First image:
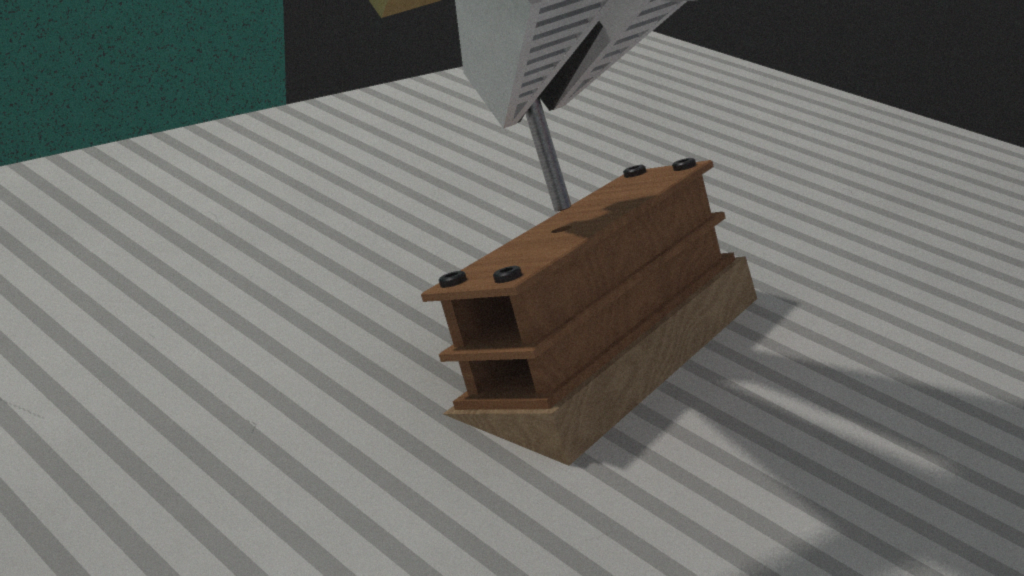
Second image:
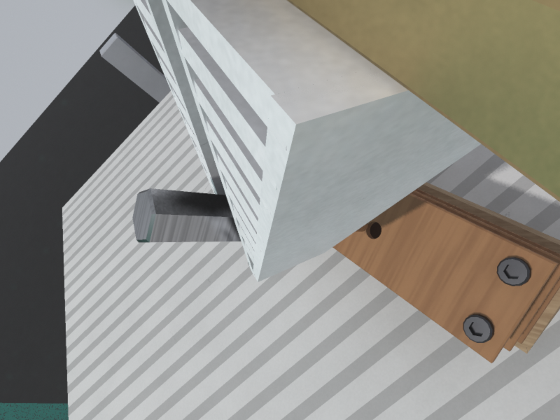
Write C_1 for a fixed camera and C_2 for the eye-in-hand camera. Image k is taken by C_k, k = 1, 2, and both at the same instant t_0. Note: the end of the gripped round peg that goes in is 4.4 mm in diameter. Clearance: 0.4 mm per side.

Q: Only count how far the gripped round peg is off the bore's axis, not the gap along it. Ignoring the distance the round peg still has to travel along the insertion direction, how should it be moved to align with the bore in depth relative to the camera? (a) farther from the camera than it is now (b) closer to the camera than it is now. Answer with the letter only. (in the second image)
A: b
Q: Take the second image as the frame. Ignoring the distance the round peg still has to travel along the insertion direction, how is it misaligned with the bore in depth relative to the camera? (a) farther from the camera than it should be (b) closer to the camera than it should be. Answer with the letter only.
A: a
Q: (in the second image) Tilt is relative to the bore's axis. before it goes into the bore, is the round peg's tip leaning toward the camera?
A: yes
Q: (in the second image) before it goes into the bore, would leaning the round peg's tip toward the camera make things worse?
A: yes
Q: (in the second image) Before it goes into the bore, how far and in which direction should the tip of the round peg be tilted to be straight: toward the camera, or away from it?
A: 3° away from the camera
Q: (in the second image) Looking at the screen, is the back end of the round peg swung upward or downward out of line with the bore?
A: downward
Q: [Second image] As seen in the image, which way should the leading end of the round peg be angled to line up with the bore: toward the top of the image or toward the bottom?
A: bottom
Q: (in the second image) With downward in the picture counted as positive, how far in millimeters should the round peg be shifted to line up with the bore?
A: +1 mm
